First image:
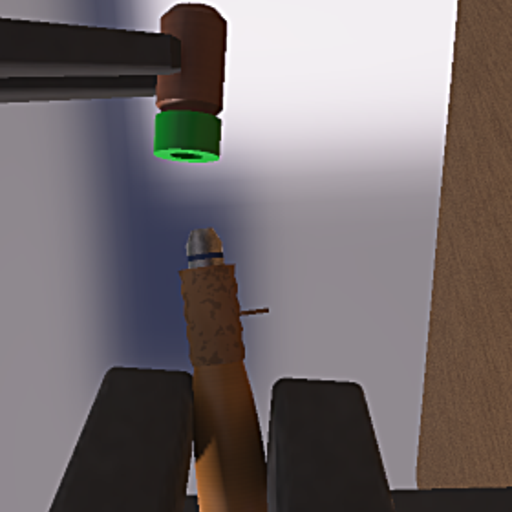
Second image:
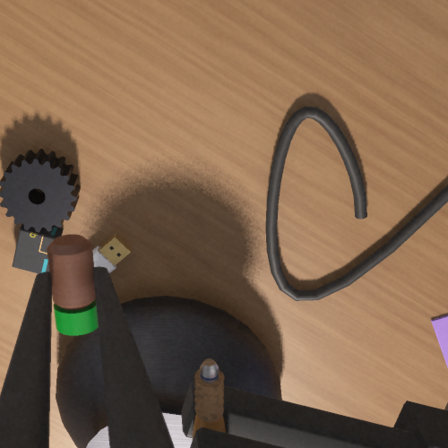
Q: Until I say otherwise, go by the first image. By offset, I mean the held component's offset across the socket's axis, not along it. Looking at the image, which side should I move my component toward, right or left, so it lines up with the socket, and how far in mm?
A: Left, 3 mm
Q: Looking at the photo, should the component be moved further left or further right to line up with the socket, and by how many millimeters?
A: Further left, 3 mm
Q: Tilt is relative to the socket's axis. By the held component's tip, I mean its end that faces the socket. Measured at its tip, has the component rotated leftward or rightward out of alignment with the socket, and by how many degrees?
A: Leftward, 10.6°
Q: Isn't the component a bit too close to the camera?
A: Yes
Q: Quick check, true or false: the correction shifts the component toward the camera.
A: False
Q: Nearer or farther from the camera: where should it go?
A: farther
